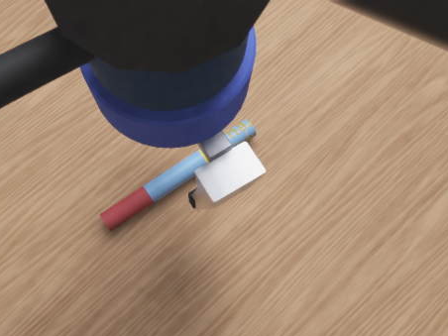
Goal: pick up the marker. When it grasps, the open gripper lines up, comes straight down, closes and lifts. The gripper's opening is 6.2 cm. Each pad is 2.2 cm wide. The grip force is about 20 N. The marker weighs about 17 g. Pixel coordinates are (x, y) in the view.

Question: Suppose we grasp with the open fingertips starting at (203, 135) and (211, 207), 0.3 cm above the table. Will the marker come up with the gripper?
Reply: Yes.
